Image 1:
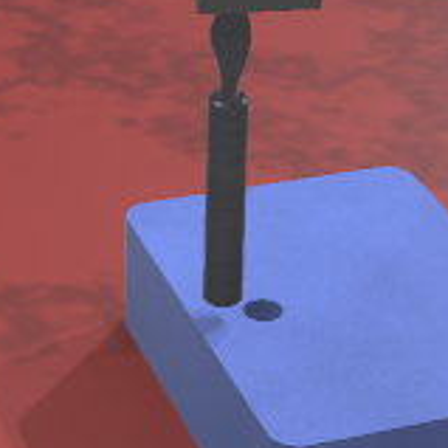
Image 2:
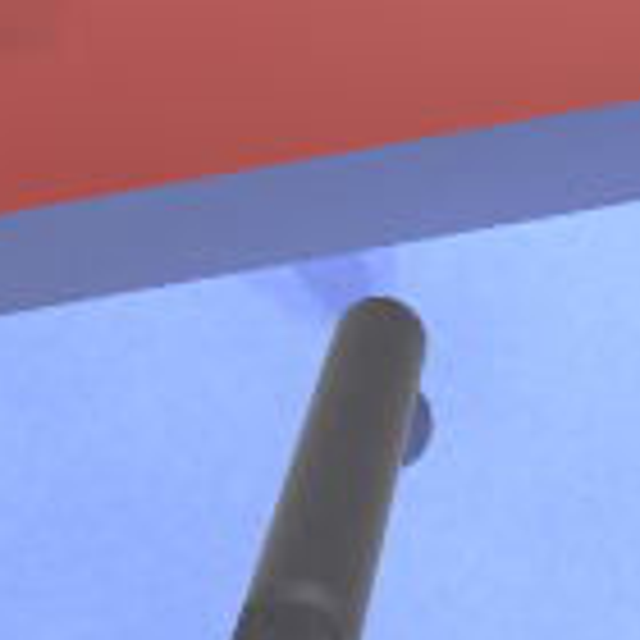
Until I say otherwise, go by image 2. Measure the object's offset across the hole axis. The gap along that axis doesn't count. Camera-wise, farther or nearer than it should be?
Nearer
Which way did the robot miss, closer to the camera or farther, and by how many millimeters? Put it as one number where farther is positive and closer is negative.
-5.9 mm
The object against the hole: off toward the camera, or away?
toward the camera
